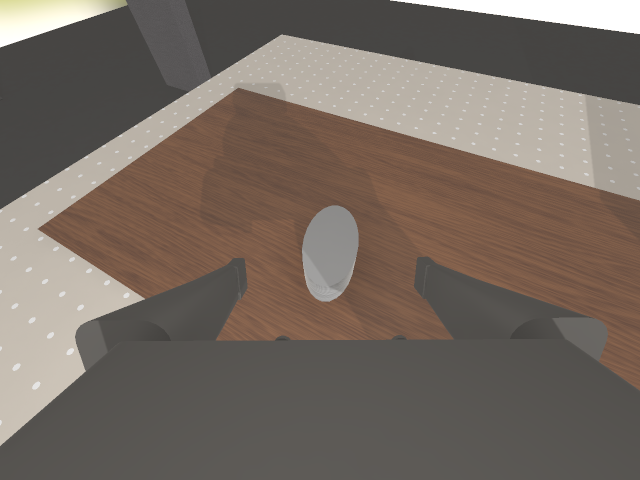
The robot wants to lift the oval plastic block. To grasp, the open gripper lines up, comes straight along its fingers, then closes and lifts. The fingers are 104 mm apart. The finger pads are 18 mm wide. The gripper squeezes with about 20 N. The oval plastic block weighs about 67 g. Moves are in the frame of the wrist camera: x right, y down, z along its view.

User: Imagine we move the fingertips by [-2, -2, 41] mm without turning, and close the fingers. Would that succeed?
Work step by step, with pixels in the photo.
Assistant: Open fingertips: [258, 263] and [391, 262]
Their height above the table: 17 mm
Way in: clear.
The fingers overlap it by 28 mm from their tips.
Width at the pads: 41 mm
Once gripped, the pads press on it about 10° from head-on.
Weight: about 67 g
Center of mass: [330, 251]
The pads can hold that.
Answer: Yes
